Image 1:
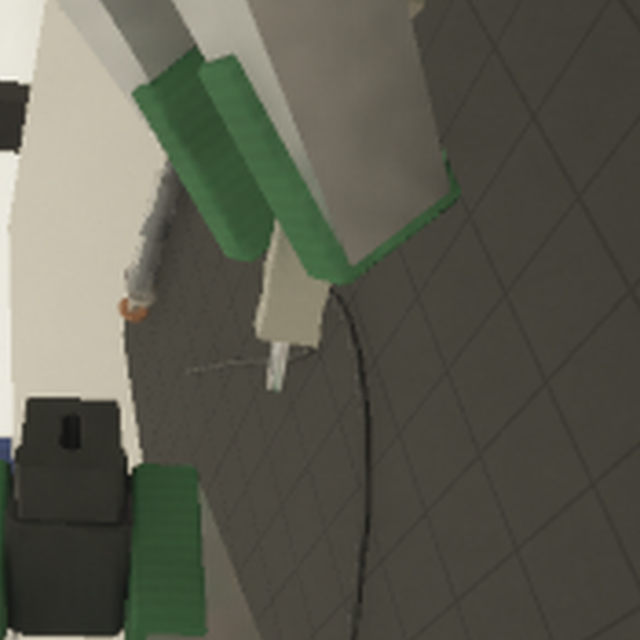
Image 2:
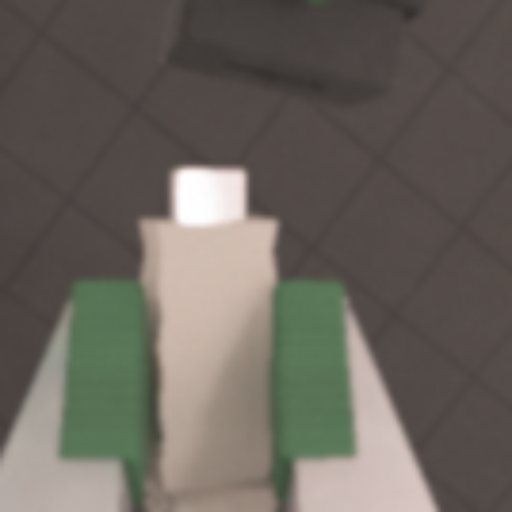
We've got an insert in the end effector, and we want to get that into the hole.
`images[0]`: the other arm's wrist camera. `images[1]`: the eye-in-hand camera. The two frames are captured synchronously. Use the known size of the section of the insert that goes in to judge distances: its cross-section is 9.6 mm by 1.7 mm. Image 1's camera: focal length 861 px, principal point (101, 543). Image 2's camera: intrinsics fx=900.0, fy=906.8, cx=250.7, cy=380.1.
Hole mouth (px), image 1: (72, 430)
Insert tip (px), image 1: (274, 384)
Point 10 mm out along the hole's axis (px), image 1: (74, 353)
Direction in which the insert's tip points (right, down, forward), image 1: [-0.12, 0.92, 0.36]
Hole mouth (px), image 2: (273, 76)
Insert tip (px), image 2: (208, 170)
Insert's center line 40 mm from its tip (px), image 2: (209, 479)
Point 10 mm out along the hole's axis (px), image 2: (255, 181)
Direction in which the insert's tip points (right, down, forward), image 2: [0.01, -0.97, -0.23]
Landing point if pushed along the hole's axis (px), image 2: (218, 111)
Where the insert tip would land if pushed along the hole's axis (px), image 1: (265, 437)

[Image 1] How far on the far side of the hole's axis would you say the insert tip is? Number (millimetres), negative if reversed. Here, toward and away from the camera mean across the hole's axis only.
3.0

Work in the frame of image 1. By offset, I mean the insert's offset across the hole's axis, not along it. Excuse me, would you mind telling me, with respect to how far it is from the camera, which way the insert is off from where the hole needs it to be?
Too far from the camera

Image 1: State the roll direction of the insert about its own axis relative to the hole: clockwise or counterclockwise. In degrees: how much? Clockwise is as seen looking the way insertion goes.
Clockwise, 10°

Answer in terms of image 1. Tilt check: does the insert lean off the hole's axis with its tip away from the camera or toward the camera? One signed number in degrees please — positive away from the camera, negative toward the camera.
-11

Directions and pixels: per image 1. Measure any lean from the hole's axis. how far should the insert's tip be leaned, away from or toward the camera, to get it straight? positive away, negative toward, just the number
+11°

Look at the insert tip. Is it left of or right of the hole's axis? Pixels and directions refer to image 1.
Right

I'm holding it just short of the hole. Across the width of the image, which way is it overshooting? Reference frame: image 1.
To the right.

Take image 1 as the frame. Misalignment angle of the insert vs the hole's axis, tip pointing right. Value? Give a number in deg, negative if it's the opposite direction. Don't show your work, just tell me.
-3

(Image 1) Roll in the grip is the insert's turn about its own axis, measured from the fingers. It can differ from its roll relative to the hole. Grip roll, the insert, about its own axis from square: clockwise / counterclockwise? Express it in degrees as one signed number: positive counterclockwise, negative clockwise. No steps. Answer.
-21

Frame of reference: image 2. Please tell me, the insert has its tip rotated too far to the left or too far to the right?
Too far to the left.

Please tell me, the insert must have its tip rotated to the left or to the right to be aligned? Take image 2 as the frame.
To the right.

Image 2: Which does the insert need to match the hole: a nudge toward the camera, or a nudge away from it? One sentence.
It needs a nudge toward the camera.

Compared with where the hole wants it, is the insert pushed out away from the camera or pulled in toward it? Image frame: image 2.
Pushed out
